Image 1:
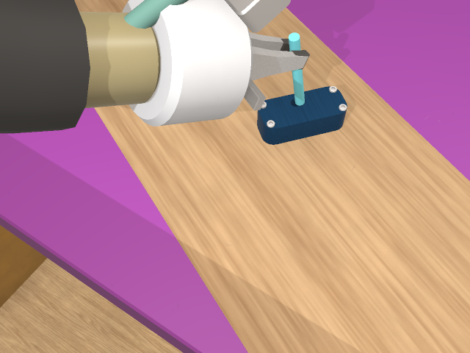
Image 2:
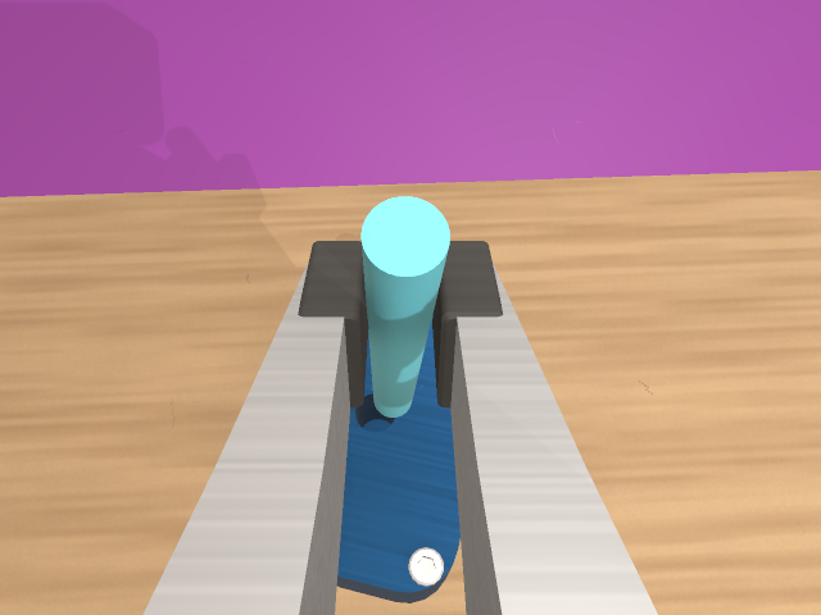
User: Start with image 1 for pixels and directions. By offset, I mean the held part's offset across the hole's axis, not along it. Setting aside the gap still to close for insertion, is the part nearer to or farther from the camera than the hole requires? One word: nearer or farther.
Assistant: nearer
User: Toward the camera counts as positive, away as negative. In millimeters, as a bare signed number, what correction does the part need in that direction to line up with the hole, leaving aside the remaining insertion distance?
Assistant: -2.0
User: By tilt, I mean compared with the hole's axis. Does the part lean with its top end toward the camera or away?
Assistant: toward
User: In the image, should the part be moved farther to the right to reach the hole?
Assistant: No
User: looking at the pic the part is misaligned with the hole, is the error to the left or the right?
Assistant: to the right
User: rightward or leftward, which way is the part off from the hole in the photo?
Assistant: rightward
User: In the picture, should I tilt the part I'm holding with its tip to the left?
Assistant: Yes
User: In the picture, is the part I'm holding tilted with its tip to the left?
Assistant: No
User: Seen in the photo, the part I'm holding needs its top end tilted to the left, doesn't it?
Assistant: No
